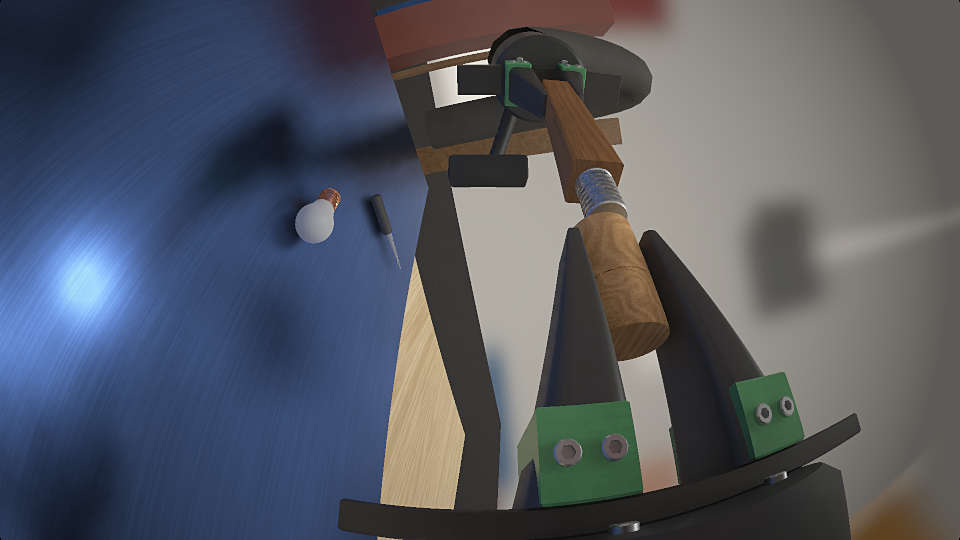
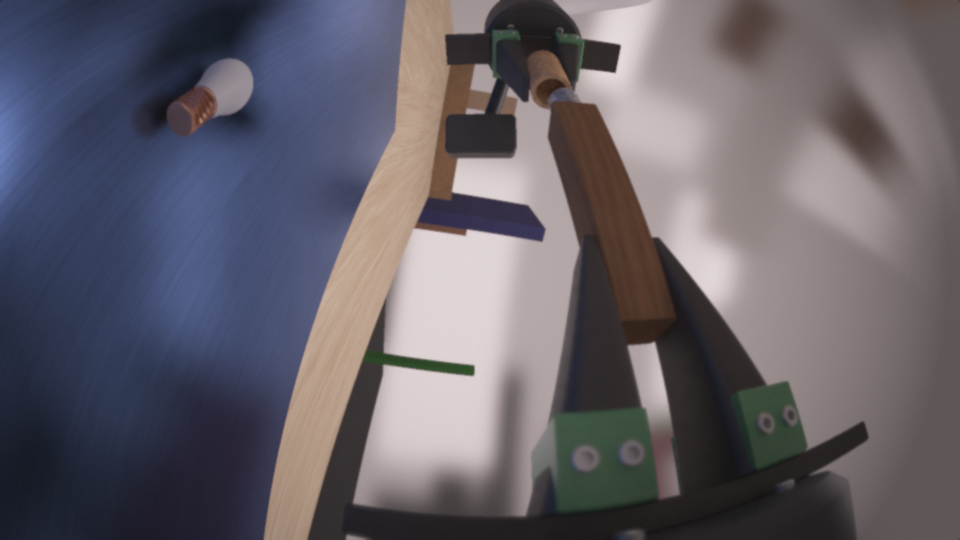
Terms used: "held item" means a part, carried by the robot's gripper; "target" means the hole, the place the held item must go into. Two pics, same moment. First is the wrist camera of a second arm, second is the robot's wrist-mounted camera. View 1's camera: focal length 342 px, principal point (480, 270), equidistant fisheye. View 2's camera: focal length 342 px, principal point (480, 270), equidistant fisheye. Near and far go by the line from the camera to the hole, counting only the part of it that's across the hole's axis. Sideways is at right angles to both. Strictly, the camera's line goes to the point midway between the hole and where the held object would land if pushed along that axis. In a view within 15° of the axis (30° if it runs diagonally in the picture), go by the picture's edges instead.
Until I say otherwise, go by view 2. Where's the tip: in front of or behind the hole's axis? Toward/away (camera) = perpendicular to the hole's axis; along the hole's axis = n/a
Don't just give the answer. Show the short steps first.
View 2: tip at (563, 101), hole at (551, 92)
View 1: tip at (607, 219), hole at (599, 236)
Let g be the gap along the axis, d the offset away from view 2's camera, and s the offset to the right in view 2
s ≈ 4.0 mm
In view 2 it looks 5.8 mm out along the axis: 0.45 g + 0.89 d - 0.02 s = 5.8
In view 1 it looks 4.8 mm out along the axis: 0.73 g + 0.42 d - 0.54 s = 4.8
Solving: g = 8.1 mm, d = 2.5 mm
=> Behind
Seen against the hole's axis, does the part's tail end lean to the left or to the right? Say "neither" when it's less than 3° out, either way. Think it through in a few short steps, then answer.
Tip at (563, 101)
50 mm back along its center line: (586, 158)
If it were straight, that would be at (583, 158)
The difference has a component of 2.3 px to the right
At about 2.49 px/mm, that's 2.3 / 2.49 = 0.9 mm
Its tail end leans asin(0.9 / 50) = 1° that way, so its tip points to the left
=> neither
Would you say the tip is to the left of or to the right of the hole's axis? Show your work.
Tip at (563, 101), hole at (551, 92)
Gap along the axis ≈ 8.0 mm
Pushed straight in, it lands at (560, 94)
Its miss has a component of 7.6 px to the right
Scale that way ≈ 1.89 px/mm
Offset = 7.6 / 1.89 = 4.0 mm
=> Right
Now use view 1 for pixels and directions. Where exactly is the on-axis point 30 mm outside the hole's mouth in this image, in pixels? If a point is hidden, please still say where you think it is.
(580, 183)
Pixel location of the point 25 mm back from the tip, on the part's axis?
(591, 177)
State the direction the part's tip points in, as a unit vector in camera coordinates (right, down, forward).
[-0.02, 0.76, -0.65]
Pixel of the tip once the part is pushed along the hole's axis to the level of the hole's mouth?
(613, 235)
